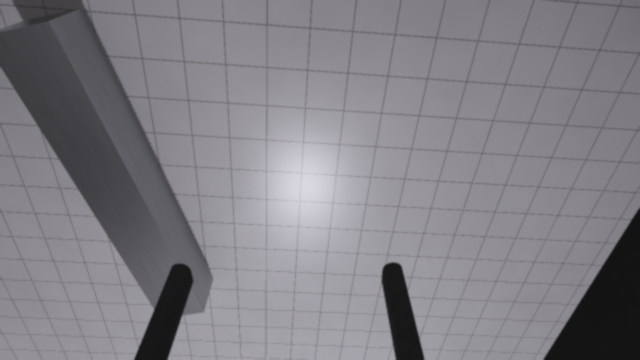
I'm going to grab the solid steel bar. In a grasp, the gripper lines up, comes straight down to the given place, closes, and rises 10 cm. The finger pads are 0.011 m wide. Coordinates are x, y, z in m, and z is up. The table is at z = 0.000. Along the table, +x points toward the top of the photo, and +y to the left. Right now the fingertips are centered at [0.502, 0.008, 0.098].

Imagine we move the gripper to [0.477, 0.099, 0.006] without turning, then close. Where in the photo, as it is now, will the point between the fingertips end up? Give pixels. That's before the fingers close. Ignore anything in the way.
[138, 186]

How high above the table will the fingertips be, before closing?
0.006 m

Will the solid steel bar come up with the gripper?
Yes

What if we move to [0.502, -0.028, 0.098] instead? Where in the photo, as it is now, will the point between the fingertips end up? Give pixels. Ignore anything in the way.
[393, 273]

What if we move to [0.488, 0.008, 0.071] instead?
[292, 248]
